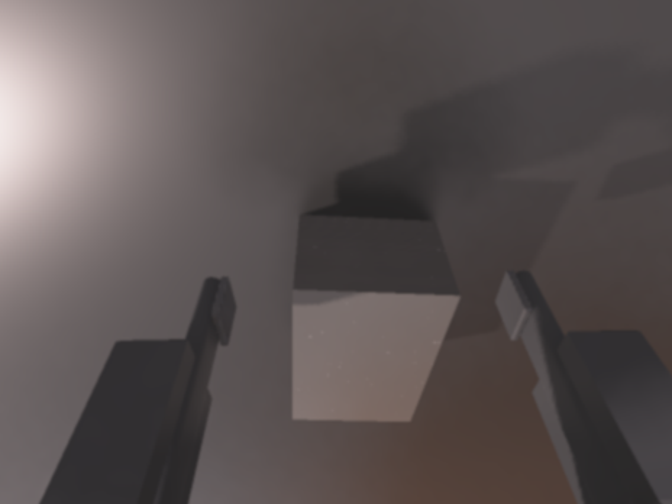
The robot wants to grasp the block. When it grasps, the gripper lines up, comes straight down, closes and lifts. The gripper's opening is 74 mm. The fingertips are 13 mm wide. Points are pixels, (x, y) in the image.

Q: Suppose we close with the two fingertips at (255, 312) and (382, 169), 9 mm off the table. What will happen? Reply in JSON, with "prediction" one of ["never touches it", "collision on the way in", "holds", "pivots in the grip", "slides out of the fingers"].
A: {"prediction": "slides out of the fingers"}
